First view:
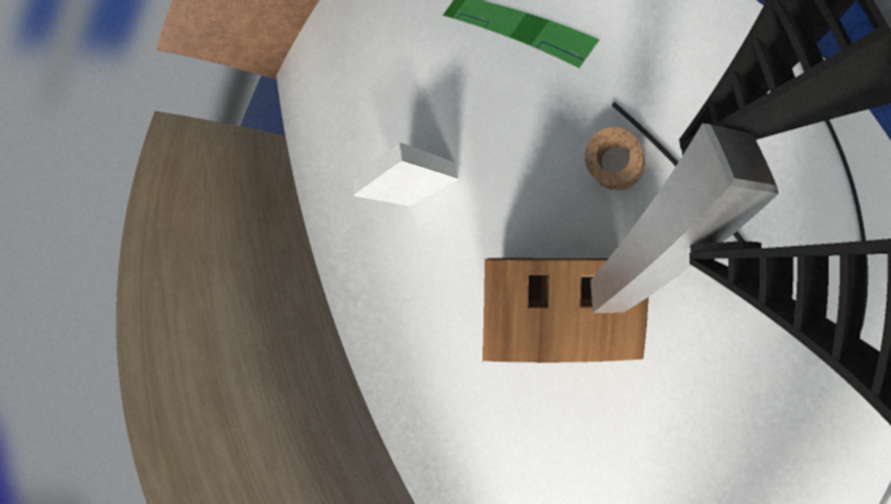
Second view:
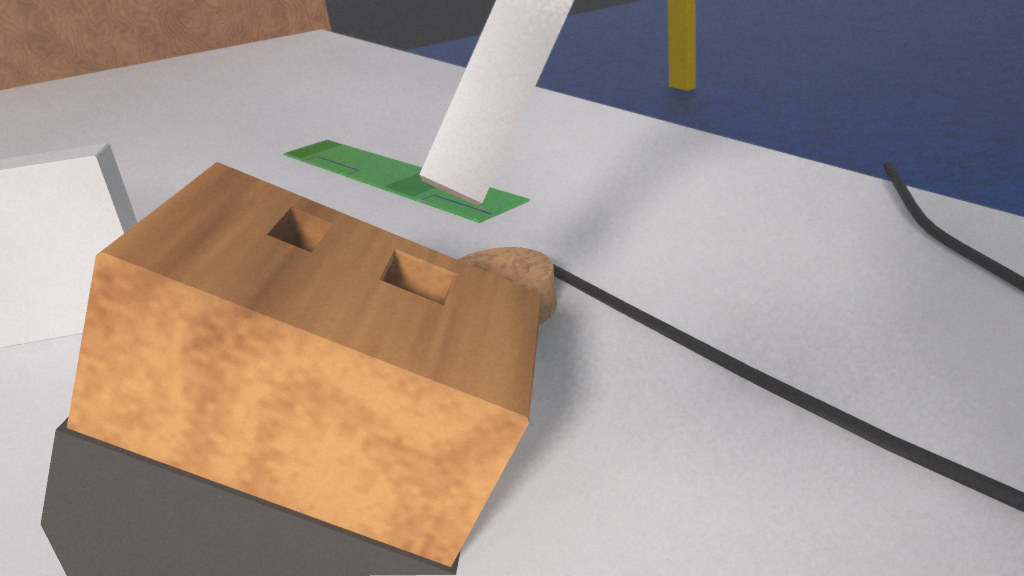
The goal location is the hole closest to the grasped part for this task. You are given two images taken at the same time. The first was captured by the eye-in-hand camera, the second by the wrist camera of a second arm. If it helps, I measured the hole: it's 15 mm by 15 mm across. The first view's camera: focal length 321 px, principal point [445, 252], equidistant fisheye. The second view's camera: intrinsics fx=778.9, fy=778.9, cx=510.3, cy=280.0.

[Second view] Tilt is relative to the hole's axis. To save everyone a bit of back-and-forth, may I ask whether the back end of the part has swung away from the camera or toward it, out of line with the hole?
Away
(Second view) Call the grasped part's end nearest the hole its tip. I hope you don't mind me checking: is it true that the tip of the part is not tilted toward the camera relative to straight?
No
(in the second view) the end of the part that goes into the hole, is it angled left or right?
left
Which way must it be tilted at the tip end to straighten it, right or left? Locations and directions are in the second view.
right
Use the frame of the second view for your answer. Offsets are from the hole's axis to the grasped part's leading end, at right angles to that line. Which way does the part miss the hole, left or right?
left
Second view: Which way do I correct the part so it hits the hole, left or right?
right
